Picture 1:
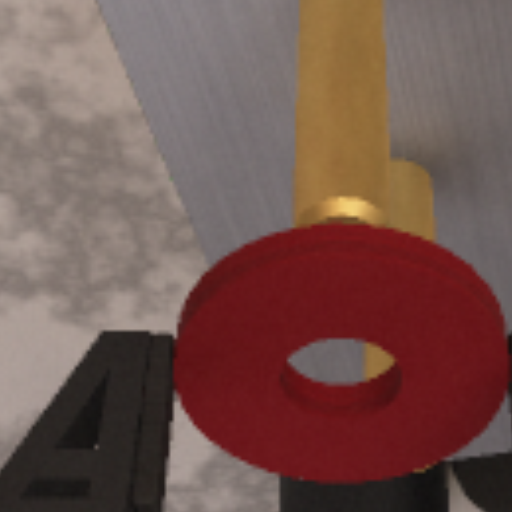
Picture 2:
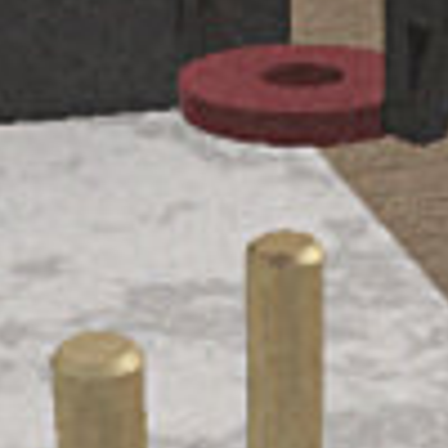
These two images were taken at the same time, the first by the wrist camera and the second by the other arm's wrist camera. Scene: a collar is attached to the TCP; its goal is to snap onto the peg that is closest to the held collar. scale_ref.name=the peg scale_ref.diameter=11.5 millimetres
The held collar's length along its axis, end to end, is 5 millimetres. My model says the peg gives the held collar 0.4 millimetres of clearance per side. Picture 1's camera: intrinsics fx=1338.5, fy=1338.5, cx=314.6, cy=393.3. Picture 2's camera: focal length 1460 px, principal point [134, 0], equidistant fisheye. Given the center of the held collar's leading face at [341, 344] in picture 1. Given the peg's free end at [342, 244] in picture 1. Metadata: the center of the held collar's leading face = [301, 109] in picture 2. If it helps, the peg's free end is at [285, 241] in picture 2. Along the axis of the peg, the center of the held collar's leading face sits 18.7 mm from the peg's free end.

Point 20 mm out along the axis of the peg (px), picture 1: [343, 376]
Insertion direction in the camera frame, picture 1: [0.01, -0.76, 0.65]
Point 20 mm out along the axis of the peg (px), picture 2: [284, 106]
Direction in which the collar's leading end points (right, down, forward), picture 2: [0.03, 0.97, 0.22]
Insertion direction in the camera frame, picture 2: [0.04, 0.97, 0.23]
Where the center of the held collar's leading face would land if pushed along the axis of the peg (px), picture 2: [302, 234]
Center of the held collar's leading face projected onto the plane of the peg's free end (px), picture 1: [340, 221]
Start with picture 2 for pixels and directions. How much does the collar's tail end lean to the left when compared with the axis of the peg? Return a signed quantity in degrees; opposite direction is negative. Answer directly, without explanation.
0
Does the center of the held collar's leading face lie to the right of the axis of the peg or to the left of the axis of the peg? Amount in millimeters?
Right, 2.4 mm
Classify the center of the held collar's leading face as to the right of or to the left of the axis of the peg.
Right
